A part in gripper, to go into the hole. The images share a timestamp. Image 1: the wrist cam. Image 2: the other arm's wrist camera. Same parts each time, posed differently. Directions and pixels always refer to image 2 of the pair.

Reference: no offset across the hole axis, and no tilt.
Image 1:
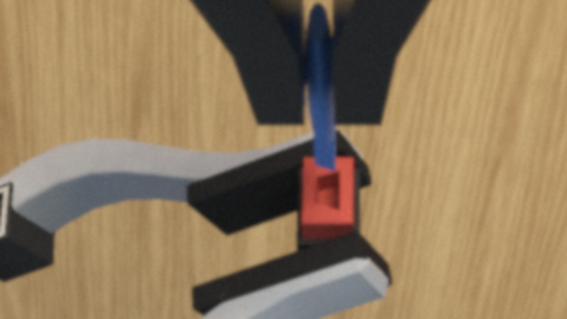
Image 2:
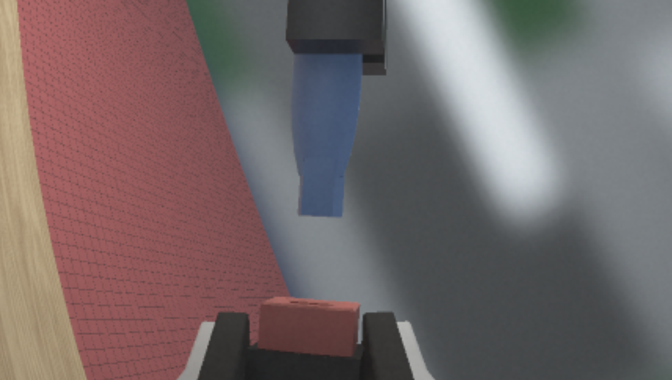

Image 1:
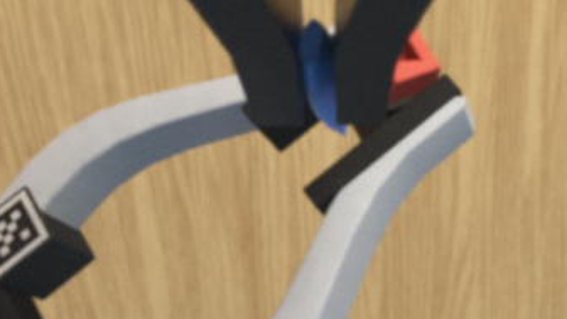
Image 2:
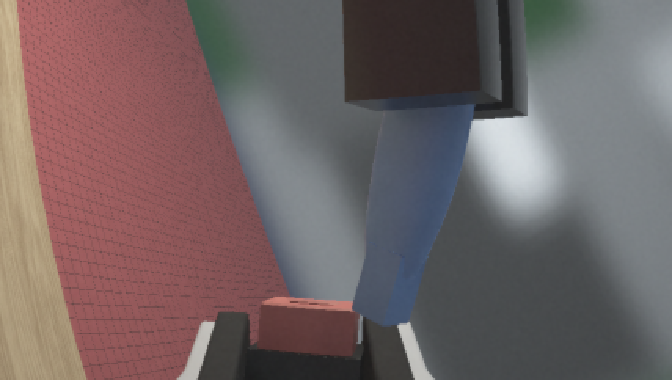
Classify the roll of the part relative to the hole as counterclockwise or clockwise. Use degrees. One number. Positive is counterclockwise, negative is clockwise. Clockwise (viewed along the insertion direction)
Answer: -33
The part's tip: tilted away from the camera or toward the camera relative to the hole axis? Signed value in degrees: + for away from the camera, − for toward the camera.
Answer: 17
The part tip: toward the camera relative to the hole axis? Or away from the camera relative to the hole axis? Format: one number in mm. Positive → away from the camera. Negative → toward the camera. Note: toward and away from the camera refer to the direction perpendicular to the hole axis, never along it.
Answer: -22.3
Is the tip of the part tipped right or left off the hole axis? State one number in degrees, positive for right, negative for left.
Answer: -10
